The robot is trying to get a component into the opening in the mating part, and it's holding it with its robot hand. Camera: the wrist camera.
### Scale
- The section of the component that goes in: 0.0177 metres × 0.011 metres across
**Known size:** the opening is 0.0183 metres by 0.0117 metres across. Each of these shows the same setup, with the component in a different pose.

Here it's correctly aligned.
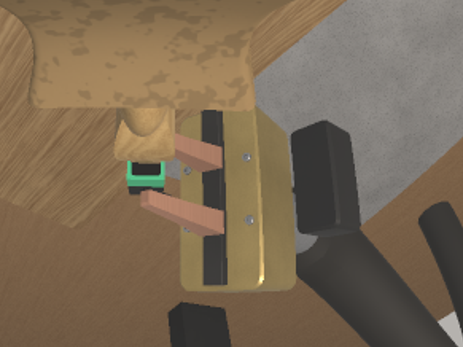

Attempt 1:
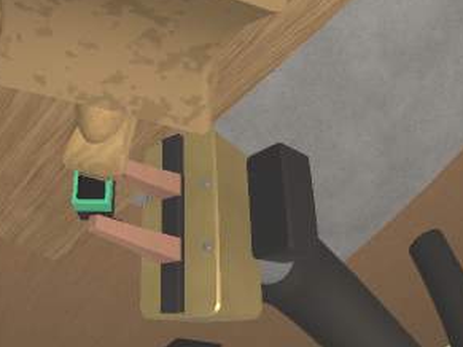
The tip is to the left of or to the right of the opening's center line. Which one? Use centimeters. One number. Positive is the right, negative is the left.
0.5
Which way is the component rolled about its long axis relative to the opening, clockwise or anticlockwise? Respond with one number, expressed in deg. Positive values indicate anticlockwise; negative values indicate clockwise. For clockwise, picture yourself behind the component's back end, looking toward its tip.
-10.2
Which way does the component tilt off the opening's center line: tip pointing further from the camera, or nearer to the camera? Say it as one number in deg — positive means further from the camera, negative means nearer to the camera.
3.7
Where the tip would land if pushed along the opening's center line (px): (104,177)
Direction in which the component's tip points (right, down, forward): [-0.18, 0.33, 0.93]
